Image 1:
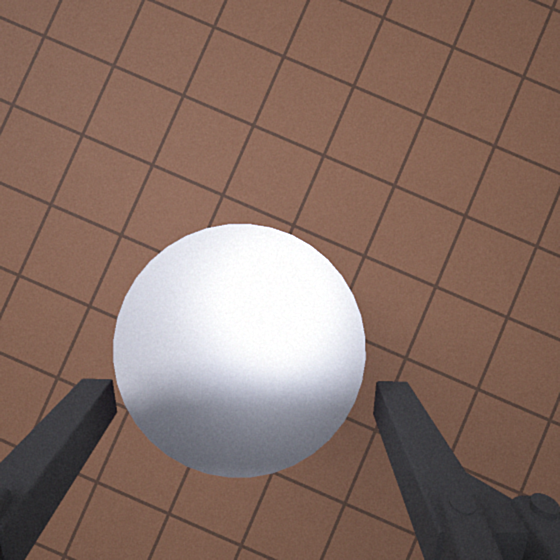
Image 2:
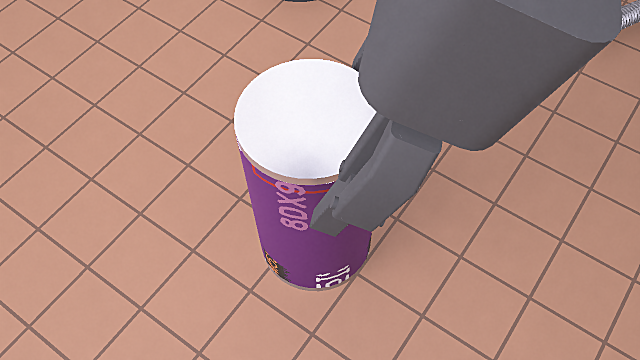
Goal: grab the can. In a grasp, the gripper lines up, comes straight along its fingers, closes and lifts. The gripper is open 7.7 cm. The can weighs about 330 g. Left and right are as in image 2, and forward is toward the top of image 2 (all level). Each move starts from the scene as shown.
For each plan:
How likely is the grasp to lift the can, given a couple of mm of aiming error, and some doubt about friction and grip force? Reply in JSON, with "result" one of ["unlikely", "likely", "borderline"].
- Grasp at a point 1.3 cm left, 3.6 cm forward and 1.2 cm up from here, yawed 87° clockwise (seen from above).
{"result": "unlikely"}
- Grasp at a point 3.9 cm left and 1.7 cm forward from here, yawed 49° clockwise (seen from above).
{"result": "unlikely"}
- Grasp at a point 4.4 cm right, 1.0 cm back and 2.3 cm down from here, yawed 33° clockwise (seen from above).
{"result": "unlikely"}
